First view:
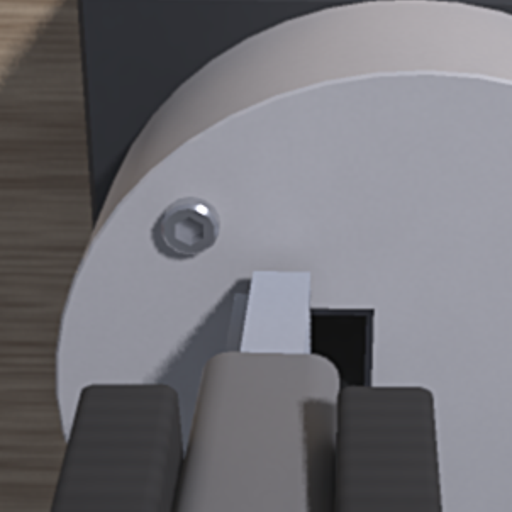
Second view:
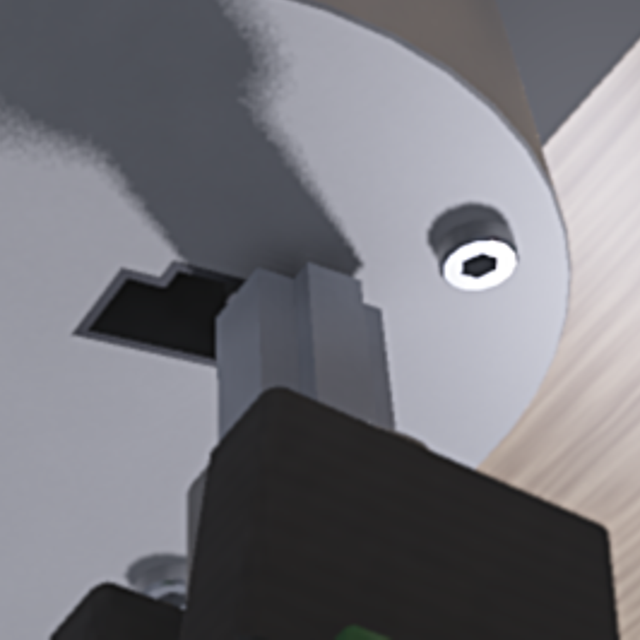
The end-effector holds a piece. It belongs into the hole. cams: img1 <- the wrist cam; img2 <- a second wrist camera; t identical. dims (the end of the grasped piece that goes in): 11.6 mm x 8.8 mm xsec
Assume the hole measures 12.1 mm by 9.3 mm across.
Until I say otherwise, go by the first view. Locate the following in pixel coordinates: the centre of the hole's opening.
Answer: (336, 356)

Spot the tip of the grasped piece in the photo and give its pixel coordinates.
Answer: (282, 310)

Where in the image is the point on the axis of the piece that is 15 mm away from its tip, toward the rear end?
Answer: (271, 405)

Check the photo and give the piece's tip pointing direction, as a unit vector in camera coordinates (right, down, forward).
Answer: [0.01, -0.40, 0.92]

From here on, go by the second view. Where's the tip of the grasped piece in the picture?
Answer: (299, 311)

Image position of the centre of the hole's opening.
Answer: (175, 320)

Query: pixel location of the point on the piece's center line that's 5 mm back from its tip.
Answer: (302, 360)

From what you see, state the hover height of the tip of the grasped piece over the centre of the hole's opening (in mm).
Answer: 1.7 mm

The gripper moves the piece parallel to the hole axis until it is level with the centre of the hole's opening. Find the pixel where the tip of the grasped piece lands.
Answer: (297, 294)

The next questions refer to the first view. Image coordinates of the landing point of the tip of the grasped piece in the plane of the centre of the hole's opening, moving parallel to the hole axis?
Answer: (283, 301)

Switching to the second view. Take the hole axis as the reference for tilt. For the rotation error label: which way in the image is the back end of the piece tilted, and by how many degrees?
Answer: Left, 3°

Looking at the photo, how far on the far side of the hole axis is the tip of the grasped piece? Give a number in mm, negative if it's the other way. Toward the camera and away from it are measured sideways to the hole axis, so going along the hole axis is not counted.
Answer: -1.3

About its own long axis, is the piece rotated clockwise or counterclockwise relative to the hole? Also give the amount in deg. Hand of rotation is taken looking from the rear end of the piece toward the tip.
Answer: 0°

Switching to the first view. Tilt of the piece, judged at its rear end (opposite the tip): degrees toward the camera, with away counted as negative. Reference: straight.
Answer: -4°
